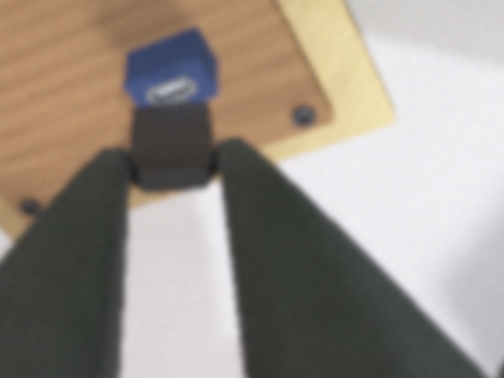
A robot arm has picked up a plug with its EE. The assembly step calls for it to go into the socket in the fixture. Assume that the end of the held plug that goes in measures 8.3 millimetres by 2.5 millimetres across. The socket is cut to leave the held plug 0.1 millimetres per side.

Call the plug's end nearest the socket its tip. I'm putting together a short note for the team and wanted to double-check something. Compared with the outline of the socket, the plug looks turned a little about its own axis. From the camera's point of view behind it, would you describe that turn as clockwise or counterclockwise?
Clockwise
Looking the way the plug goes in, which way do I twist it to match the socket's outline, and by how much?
Counterclockwise, 21.9°
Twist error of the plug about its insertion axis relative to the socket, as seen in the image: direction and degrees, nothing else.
clockwise 21.9°
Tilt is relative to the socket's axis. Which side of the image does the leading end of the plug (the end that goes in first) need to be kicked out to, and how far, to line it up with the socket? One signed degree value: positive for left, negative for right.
-1.7°
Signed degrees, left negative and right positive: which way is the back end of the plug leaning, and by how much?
+1.7°
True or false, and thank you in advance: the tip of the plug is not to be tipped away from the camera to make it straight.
True
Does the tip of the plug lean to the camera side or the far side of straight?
It leans to the far side, by 21.3°.
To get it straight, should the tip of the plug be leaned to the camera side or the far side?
Lean it 21.3° to the camera side.
